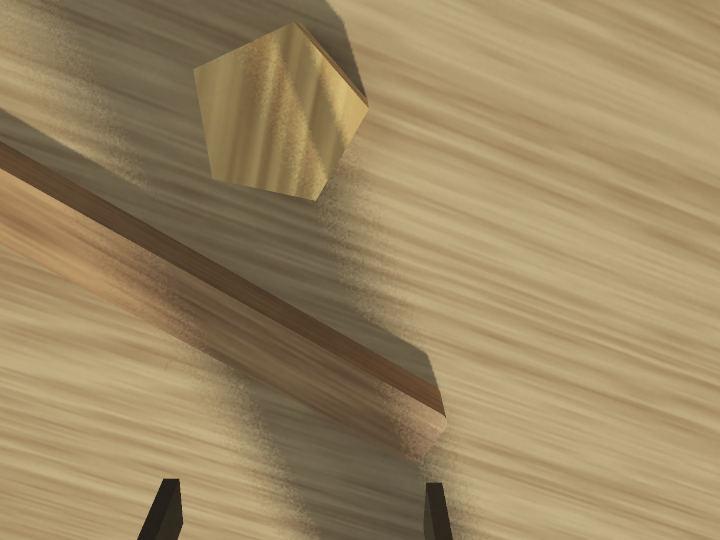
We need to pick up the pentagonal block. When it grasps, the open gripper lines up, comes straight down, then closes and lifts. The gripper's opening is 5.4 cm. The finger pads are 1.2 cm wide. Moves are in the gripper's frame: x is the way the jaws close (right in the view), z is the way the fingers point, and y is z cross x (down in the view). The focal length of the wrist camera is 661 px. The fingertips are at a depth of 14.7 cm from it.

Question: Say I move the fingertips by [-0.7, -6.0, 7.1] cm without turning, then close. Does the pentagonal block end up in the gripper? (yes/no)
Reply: yes

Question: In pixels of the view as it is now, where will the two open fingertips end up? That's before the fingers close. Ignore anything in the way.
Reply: [204, 168] and [388, 172]

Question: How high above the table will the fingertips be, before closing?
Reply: 1.7 cm

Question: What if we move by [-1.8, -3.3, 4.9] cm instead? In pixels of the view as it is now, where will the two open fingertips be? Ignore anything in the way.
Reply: [153, 283] and [349, 287]

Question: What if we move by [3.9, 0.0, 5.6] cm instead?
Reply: [356, 378] and [533, 381]

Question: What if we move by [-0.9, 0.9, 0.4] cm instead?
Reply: [151, 520] and [383, 523]

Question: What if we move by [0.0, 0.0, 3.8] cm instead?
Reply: [216, 408] and [411, 411]

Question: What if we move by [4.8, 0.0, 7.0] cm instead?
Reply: [383, 358] and [550, 360]

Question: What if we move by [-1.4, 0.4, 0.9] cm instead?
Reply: [134, 488] and [362, 491]
